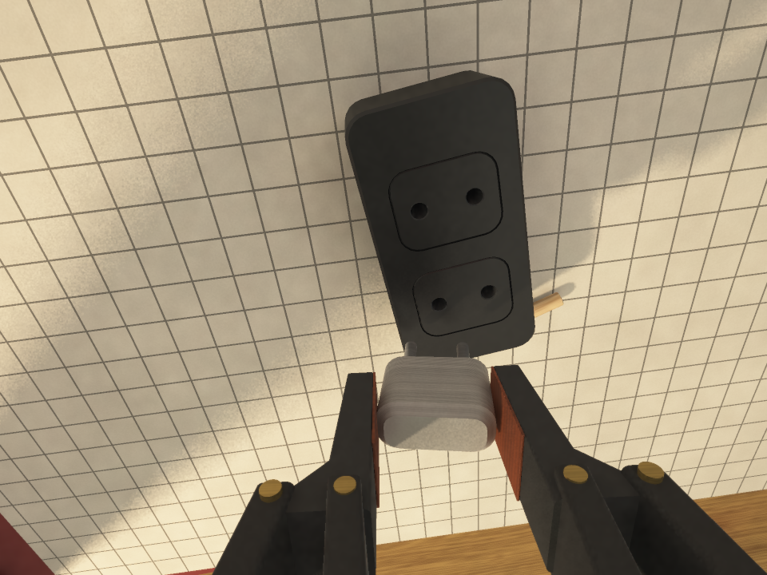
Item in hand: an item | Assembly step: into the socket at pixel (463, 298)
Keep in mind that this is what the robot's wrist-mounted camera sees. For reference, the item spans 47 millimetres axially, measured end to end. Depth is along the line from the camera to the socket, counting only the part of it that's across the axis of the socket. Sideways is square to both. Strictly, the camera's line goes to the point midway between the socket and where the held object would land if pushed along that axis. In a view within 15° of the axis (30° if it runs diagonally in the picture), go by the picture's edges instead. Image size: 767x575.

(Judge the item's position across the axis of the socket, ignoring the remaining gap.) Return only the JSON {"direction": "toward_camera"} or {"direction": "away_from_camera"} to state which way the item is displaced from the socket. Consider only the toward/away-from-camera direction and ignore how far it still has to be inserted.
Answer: {"direction": "away_from_camera"}

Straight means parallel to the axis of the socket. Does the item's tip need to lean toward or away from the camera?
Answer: It needs to lean toward the camera.

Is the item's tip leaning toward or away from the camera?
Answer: It's leaning away from the camera.

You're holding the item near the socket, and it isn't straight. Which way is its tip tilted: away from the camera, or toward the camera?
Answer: away

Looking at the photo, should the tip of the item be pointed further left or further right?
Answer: It should be pointed further left.

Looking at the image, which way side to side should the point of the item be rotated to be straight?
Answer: Left

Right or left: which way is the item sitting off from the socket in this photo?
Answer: left

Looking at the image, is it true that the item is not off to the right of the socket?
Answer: Yes

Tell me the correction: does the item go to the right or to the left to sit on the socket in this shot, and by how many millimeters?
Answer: To the right, 15.7 millimeters

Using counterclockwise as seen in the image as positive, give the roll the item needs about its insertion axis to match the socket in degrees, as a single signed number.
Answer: 11
